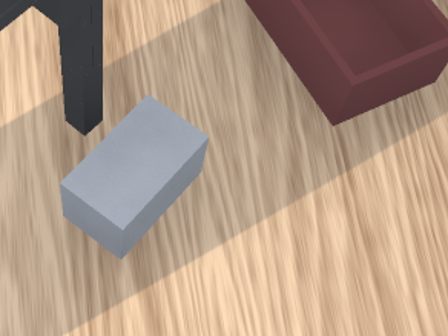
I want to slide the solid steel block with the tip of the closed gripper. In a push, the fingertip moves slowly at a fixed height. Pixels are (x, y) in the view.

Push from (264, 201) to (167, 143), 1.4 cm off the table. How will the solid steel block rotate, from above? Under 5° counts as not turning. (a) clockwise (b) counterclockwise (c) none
b
